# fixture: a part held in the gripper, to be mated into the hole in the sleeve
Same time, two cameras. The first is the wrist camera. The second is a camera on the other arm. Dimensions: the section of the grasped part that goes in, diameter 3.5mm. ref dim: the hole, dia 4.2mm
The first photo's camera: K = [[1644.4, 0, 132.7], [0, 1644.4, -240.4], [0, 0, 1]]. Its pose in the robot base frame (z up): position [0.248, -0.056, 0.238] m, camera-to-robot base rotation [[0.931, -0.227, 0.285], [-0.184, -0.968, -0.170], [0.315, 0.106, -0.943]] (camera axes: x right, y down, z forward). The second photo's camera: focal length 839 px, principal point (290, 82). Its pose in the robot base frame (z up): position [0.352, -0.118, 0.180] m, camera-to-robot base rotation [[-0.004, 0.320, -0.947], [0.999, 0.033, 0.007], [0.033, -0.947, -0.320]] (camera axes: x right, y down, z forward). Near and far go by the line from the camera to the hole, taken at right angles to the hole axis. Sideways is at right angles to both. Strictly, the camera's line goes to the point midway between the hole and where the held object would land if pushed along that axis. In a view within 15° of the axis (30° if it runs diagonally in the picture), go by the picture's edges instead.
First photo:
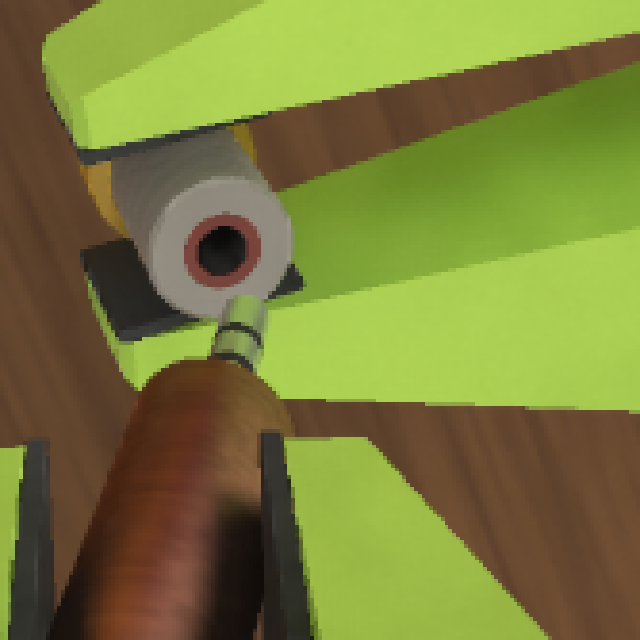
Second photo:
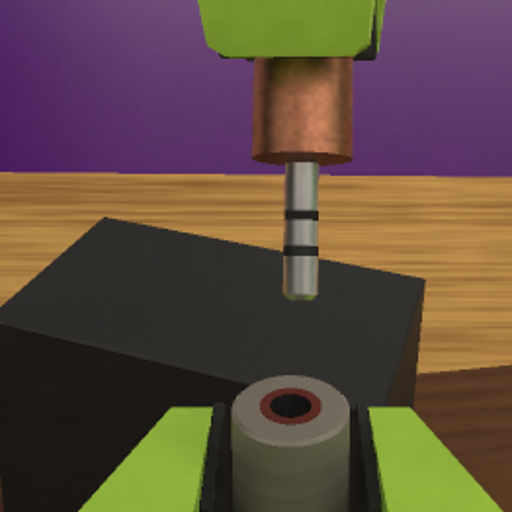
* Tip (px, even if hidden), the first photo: (247, 312)
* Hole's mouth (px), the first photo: (222, 251)
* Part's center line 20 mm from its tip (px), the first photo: (195, 491)
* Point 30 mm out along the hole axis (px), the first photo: (352, 472)
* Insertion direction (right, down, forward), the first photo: [-0.21, -0.16, 0.96]
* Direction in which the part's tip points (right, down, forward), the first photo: [0.23, -0.22, 0.95]
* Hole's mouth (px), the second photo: (290, 405)
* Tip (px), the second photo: (300, 299)
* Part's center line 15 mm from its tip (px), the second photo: (302, 149)
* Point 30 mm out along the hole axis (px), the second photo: (290, 117)
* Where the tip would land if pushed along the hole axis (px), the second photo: (299, 400)
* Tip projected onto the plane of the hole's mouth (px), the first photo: (208, 243)
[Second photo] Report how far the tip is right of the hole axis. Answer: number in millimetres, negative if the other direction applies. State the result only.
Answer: 1
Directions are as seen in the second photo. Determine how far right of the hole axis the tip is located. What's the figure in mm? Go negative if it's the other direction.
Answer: 1
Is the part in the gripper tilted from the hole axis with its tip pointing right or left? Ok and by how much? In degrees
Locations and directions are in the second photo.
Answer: 0.8° left
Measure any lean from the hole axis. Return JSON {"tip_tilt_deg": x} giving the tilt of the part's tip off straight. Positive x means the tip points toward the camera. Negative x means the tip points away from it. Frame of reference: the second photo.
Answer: {"tip_tilt_deg": 25.5}
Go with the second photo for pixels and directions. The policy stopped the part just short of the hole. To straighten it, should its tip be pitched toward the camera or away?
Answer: Its tip should be pitched away from the camera.
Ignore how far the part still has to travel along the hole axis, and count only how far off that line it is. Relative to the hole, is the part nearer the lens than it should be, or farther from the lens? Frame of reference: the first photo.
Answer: Nearer
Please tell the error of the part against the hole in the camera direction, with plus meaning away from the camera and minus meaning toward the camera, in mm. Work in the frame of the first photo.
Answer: -1 mm
